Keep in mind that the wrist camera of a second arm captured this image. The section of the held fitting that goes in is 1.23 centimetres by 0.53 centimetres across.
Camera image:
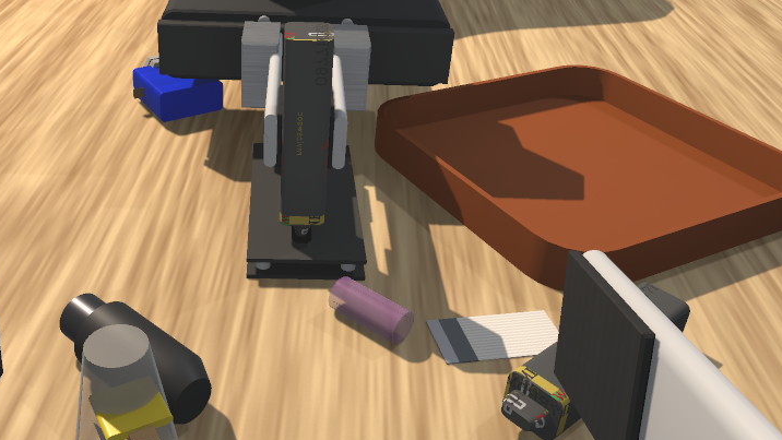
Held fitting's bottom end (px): (301, 229)
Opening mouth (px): (301, 232)
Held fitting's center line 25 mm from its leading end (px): (303, 167)
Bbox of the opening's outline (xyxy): [291, 221, 311, 243]
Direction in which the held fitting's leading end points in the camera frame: [-0.02, 0.86, 0.51]
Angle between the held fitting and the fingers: 90°
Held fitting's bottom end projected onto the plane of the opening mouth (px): (301, 229)
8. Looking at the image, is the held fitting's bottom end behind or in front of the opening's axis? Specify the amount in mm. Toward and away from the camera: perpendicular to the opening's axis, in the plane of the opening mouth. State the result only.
1.6 mm behind
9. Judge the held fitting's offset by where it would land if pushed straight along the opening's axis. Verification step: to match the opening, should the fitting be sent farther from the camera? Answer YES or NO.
NO
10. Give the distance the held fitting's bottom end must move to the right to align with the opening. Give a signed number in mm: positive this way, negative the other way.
0.0
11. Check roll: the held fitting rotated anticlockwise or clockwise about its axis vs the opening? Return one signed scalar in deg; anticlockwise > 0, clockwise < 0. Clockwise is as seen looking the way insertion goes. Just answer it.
-1
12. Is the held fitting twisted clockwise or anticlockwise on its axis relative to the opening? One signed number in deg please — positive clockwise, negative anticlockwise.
1
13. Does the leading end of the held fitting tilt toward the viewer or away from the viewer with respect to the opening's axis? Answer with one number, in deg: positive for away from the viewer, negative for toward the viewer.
0
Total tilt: 0°
